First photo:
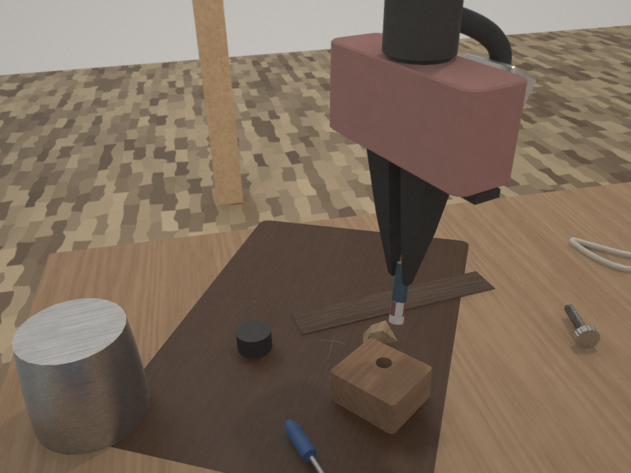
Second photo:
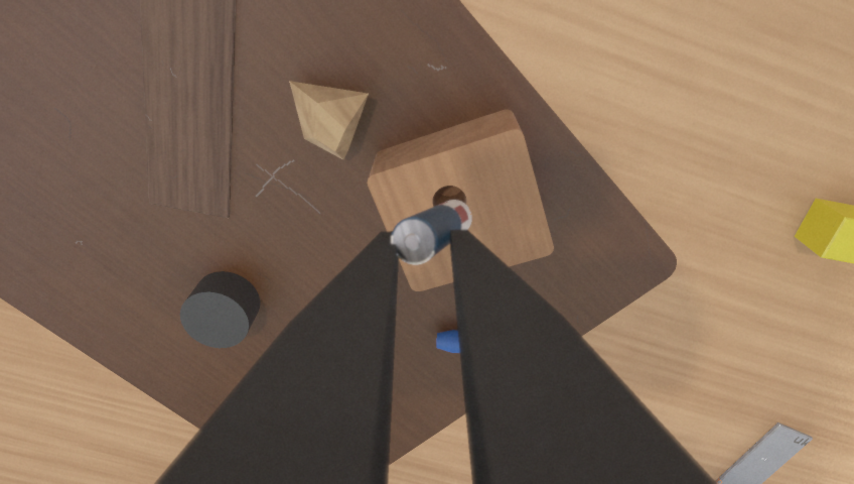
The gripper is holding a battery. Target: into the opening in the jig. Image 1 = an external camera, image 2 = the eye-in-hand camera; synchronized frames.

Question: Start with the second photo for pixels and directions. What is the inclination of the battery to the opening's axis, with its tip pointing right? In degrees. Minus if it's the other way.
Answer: +12.1
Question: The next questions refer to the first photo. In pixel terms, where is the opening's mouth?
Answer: [383, 362]
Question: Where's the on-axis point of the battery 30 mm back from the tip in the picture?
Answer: [401, 281]
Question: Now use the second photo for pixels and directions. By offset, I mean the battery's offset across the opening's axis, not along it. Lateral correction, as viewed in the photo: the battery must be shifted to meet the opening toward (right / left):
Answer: Left
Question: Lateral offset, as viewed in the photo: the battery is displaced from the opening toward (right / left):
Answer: Right
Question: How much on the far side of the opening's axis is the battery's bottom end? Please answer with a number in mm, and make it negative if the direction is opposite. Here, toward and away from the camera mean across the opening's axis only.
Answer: -9
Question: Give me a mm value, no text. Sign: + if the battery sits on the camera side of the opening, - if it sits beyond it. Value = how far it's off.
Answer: 9
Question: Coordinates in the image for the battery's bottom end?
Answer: [454, 217]
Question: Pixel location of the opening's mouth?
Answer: [449, 201]
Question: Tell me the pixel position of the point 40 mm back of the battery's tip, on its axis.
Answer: [418, 238]
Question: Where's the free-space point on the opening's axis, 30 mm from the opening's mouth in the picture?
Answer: [450, 240]
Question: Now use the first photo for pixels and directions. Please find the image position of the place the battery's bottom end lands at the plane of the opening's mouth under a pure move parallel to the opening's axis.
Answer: [394, 359]
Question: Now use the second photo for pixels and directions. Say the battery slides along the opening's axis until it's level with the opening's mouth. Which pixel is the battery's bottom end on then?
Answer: [452, 177]
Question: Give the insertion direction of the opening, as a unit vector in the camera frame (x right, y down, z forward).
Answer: [0.02, -0.46, 0.89]
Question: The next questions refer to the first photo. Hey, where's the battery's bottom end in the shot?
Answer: [395, 322]
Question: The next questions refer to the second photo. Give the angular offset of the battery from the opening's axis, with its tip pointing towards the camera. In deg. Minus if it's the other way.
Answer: -18.7
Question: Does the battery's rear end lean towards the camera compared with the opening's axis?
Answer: yes
